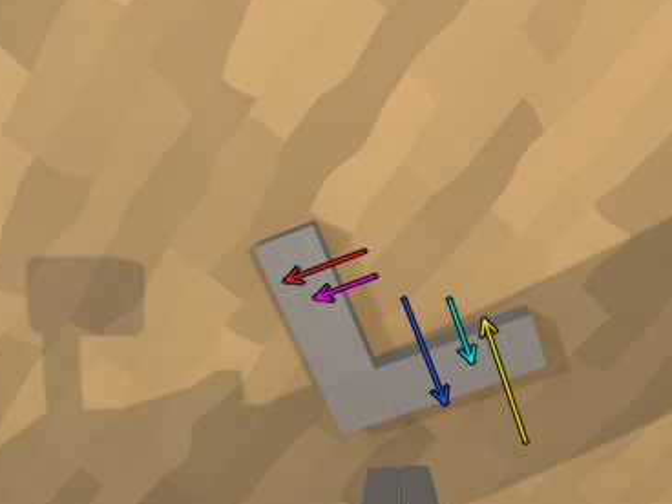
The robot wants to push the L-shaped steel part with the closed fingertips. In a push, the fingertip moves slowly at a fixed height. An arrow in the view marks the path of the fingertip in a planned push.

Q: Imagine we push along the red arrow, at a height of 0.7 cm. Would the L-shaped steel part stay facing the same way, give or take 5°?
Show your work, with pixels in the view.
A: The push goes from (364, 251) to (285, 280).
In the view, it goes mostly left.
The center of mass is at (386, 345).
The push's line passes above the center of mass.
Pushing left, above the center of mass, turns it counterclockwise.
Answer: No.
